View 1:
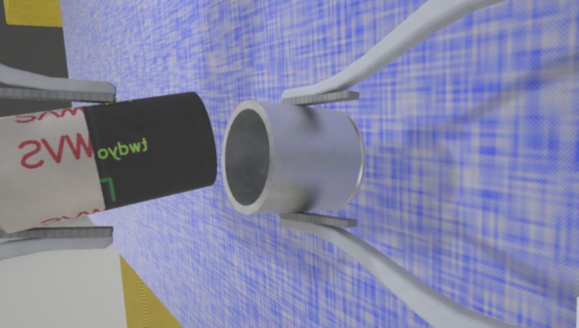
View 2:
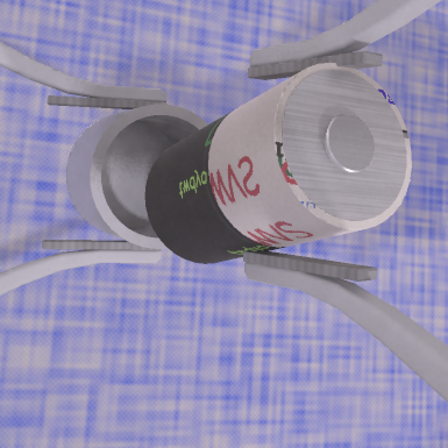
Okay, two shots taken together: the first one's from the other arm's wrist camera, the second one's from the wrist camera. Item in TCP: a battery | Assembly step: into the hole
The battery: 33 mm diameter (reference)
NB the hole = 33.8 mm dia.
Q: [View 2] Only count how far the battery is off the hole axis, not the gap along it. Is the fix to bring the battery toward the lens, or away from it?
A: Toward the lens, 8 mm.
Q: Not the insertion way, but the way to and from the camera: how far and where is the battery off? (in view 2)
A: 8 mm too far from the camera
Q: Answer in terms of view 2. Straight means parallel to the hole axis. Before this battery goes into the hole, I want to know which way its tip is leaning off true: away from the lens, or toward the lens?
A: Toward the lens
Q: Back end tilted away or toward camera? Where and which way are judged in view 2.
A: away
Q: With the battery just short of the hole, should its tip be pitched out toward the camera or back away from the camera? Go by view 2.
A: Back away from the camera
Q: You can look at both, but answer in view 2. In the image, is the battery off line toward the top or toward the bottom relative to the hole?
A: Toward the bottom
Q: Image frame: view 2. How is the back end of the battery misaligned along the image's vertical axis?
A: Tilted up
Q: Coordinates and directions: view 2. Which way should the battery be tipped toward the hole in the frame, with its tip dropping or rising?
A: rising
